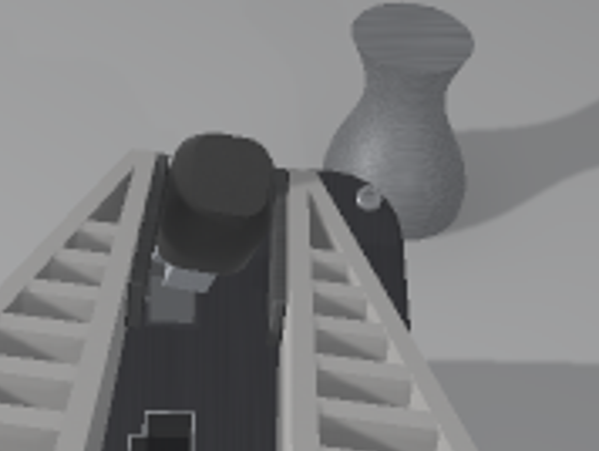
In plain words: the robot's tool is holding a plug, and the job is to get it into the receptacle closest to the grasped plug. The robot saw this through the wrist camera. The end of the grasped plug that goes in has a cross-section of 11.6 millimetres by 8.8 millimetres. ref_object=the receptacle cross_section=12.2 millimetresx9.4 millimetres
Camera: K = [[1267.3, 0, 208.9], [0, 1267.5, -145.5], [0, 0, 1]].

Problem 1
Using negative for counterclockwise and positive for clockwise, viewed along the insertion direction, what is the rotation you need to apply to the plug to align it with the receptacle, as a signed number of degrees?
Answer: -6.0°
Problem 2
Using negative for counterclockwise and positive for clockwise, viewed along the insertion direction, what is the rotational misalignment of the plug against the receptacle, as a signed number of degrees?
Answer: +6.0°
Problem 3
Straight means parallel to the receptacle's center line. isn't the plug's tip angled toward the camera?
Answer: no
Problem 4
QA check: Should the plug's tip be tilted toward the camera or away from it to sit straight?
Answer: The tip should be tilted 2.3° toward the camera.
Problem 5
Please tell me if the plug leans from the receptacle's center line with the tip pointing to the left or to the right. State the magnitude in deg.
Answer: left, 7.8 degrees
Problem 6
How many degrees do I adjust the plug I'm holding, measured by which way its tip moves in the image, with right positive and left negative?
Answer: 7.8°
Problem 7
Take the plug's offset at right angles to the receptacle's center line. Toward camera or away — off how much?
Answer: 1.7 mm away from the camera.
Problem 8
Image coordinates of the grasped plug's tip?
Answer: (189, 252)
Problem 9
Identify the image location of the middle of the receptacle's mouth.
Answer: (173, 283)
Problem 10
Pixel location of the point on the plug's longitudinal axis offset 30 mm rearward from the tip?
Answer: (223, 186)
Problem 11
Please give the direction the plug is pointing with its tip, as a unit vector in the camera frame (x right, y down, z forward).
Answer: [-0.17, 0.56, 0.81]
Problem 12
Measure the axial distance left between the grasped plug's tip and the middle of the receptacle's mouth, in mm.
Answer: 9.8 mm
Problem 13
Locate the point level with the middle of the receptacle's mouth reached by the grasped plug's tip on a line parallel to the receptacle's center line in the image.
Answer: (187, 273)
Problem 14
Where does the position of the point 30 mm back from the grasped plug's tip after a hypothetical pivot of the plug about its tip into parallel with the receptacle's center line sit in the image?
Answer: (194, 176)
